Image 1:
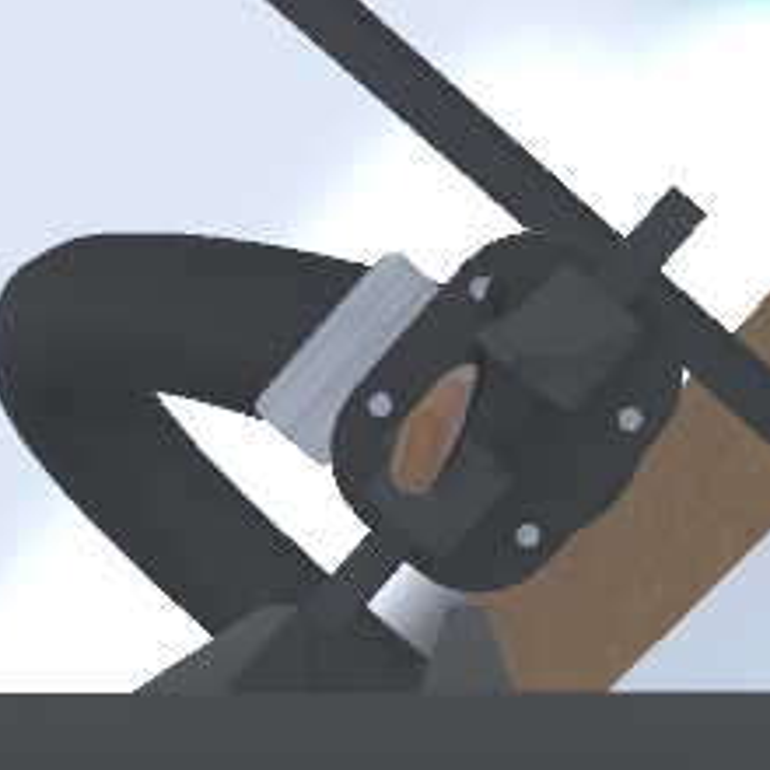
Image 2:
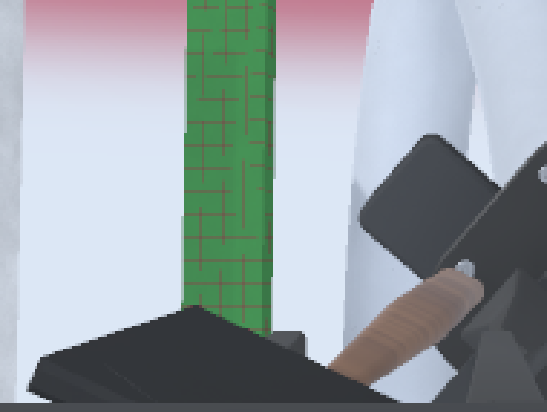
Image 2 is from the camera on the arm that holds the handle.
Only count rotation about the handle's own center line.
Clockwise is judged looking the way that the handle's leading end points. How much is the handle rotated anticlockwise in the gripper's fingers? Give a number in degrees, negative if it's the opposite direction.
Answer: -25
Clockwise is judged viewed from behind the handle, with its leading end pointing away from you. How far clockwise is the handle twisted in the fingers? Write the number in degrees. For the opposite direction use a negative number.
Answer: 25
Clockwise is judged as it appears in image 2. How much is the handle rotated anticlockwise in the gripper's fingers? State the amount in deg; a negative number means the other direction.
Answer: -25
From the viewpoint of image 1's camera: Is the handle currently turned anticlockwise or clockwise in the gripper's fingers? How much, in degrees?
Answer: Anticlockwise, 25 degrees
